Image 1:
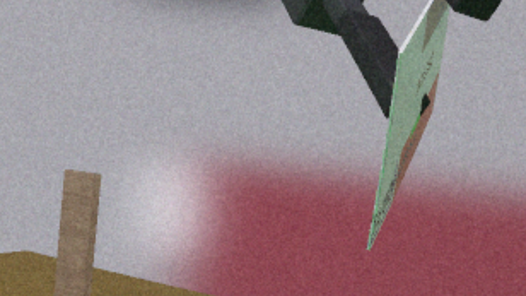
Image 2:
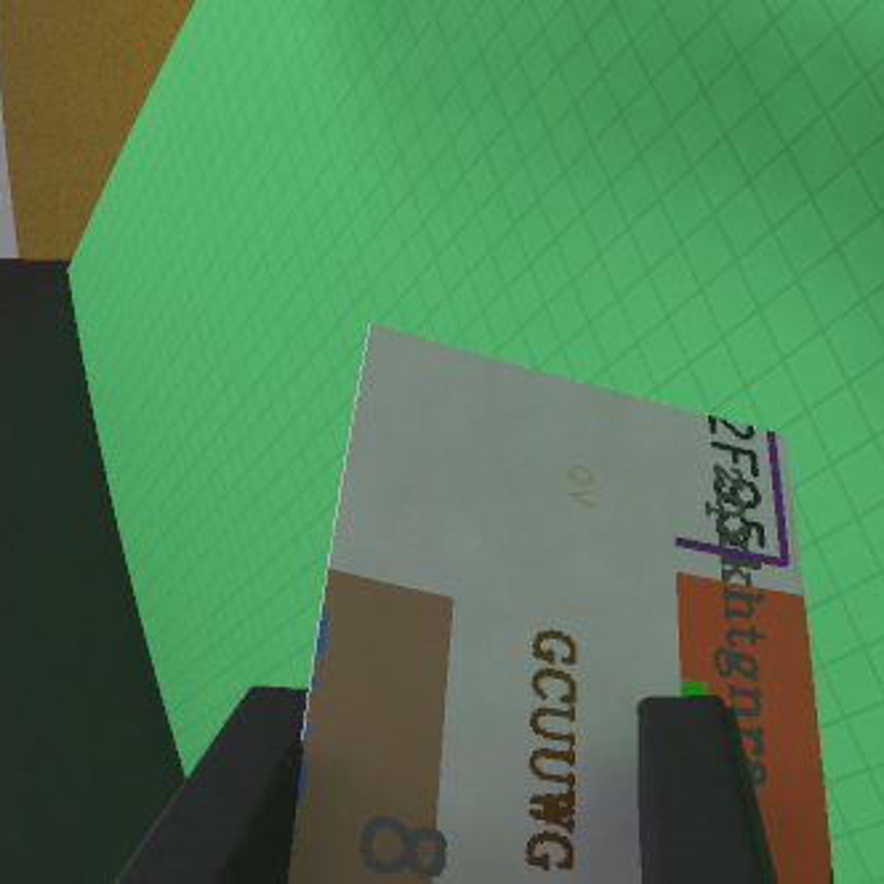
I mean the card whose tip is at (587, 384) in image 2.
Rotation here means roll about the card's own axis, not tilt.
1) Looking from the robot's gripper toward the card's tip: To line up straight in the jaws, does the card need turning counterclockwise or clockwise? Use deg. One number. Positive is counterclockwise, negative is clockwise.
+24

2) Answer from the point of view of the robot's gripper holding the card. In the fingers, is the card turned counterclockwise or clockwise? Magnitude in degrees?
clockwise, 24°

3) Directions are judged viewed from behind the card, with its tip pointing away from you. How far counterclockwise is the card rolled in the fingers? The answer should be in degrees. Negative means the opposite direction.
-24

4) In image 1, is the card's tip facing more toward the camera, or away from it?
toward

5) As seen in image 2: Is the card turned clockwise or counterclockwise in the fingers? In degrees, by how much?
clockwise, 24°
